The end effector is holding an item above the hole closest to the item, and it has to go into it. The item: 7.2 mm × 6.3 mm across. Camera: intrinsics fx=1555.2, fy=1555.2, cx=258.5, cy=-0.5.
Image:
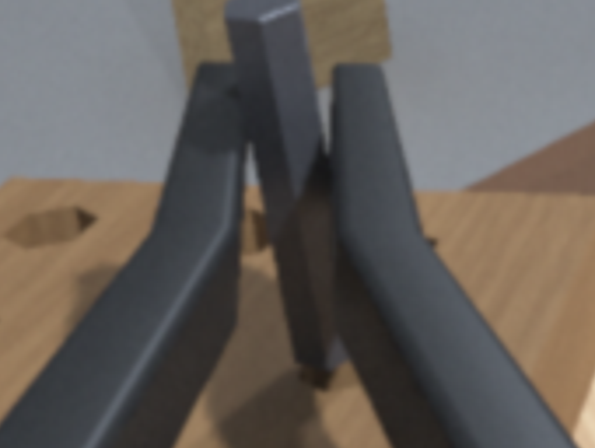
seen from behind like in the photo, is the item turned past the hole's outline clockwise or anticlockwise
anticlockwise
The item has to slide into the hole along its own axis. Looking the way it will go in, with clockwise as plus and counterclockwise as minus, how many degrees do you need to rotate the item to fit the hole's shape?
+21°
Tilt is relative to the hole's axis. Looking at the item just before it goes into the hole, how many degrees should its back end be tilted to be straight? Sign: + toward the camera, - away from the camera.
-6°
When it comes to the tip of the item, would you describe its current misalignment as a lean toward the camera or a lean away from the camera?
Away
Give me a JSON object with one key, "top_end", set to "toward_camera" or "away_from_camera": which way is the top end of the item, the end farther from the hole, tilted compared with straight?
{"top_end": "toward_camera"}
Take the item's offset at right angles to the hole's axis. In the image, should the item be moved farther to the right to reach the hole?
Yes
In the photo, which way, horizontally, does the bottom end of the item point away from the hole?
Right
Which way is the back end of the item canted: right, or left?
It's canted left.
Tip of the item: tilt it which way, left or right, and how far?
2° to the left
